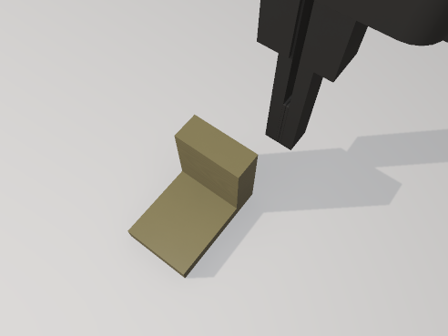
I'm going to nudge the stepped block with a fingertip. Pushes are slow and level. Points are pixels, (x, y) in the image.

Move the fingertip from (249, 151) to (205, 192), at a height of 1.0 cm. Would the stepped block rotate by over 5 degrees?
No.
